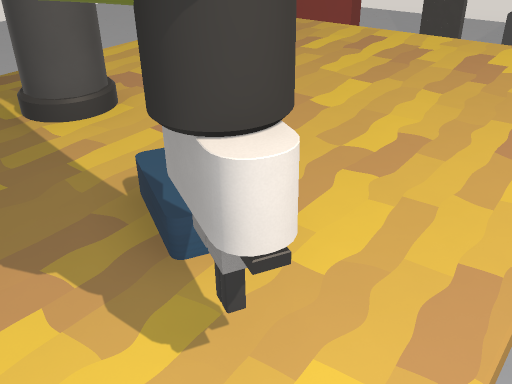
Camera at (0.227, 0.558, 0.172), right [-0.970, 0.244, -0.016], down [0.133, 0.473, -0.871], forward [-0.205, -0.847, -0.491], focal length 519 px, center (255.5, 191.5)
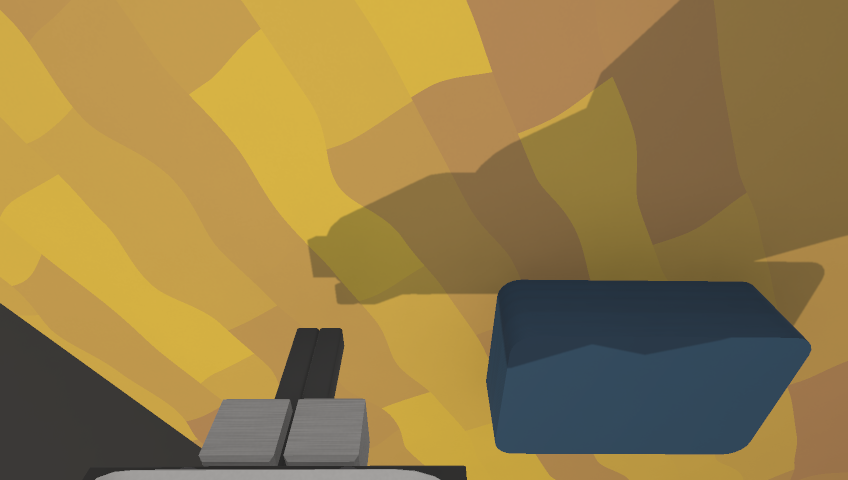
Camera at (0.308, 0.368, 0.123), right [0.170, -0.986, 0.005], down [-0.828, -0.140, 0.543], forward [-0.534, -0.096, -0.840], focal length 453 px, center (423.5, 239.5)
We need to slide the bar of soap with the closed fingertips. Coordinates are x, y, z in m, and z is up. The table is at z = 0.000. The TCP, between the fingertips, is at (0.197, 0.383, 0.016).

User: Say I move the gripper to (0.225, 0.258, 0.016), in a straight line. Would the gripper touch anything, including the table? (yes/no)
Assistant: yes

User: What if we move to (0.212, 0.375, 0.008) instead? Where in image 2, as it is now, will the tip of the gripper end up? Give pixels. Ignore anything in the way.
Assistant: (350, 288)
